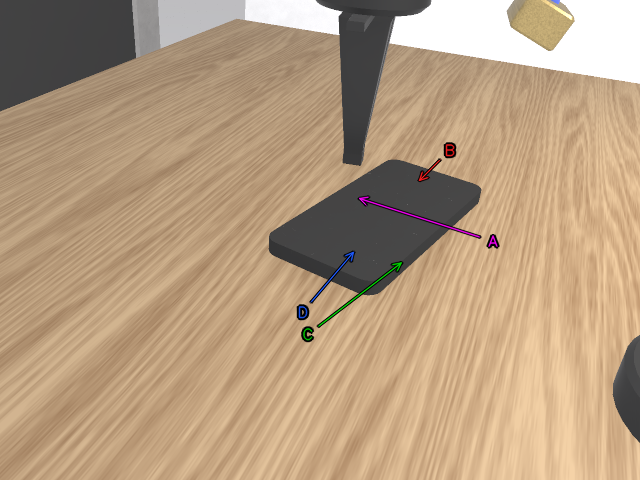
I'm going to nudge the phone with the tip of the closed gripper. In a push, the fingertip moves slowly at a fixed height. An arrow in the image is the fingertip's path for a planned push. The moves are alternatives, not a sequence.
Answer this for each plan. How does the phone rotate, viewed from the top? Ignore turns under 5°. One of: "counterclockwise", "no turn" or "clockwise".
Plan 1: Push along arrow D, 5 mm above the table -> no turn
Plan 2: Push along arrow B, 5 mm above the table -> no turn
